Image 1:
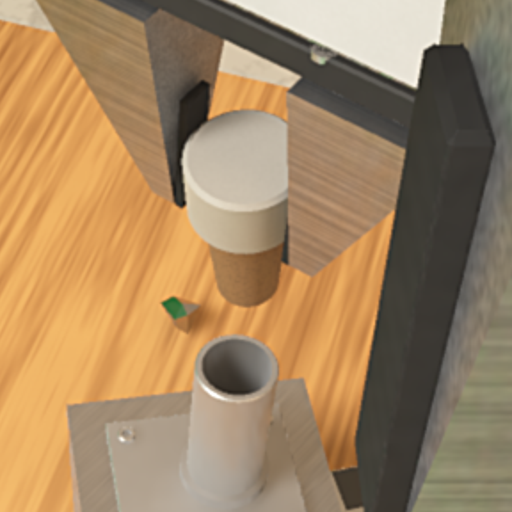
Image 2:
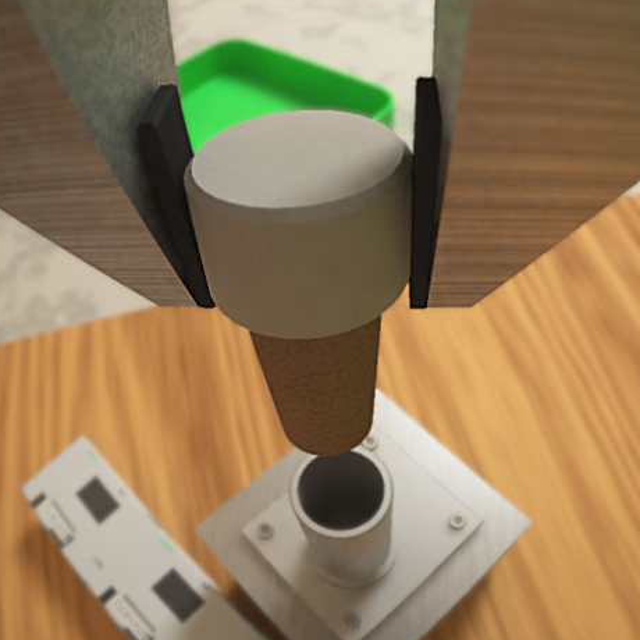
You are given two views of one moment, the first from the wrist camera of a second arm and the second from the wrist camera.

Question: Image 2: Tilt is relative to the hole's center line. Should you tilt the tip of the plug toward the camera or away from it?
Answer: away
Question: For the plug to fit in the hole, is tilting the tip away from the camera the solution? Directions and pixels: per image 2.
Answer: Yes
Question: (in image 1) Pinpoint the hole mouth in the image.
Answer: (237, 366)
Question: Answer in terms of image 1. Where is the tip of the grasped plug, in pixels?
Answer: (247, 280)
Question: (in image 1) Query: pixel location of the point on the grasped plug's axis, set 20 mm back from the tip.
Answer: (246, 230)
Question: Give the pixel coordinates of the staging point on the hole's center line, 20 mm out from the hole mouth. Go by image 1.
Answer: (243, 315)
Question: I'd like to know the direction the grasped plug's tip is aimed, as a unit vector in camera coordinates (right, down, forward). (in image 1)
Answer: [0.07, 0.40, 0.91]
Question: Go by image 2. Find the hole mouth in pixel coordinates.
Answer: (340, 489)
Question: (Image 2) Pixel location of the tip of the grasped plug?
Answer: (327, 418)
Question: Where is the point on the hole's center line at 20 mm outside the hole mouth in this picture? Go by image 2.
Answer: (333, 451)
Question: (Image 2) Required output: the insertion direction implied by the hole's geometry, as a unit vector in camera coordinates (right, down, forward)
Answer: [0.00, 0.65, 0.76]
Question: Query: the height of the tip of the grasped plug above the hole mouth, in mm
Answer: 32.7
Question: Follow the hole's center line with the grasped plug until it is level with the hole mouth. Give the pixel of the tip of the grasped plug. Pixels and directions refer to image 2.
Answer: (340, 488)
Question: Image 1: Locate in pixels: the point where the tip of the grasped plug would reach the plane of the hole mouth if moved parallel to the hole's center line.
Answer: (236, 367)
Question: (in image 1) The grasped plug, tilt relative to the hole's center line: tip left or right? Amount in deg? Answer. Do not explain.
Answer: 5° right
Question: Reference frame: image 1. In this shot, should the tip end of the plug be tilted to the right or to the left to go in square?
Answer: It should be tilted to the left.
